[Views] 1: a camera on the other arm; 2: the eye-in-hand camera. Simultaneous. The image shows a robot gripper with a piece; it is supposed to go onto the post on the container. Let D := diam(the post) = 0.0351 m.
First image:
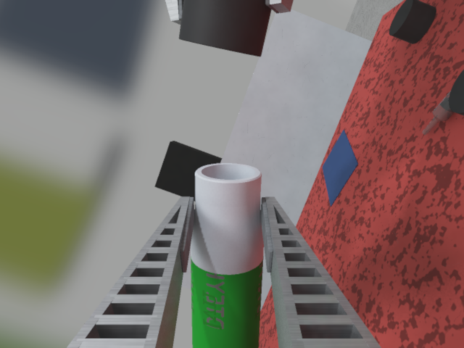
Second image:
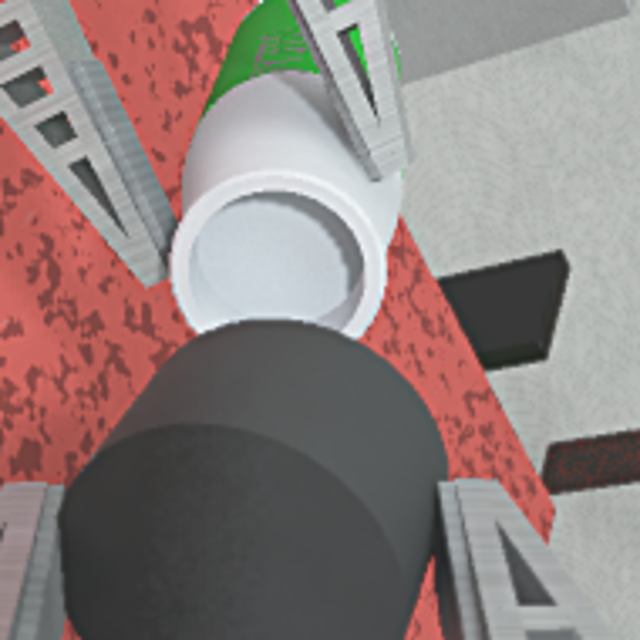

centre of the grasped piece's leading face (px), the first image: x=220, y=48
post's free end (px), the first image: x=228, y=171
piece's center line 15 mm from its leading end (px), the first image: x=226, y=14
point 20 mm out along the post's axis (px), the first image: x=229, y=133
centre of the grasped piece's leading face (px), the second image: x=289, y=464
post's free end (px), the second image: x=276, y=274
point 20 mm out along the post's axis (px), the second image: x=267, y=325
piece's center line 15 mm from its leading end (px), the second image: x=255, y=528
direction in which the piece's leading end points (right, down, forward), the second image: [0.29, -0.39, 0.87]
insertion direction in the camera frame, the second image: [0.09, -0.40, 0.91]
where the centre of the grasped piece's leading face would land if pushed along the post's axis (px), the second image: x=311, y=277
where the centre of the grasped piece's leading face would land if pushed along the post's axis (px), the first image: x=219, y=169
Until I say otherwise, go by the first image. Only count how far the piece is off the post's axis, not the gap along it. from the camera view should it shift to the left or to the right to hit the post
to the right
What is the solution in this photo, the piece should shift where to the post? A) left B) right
B
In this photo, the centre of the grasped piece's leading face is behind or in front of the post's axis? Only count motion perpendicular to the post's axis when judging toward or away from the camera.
behind
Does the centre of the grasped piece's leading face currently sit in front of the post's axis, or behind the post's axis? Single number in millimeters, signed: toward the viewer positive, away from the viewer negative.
-2.9
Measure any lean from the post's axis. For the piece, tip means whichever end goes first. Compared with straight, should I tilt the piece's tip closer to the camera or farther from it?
Closer to the camera.
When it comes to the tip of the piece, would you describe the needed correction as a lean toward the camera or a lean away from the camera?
Toward
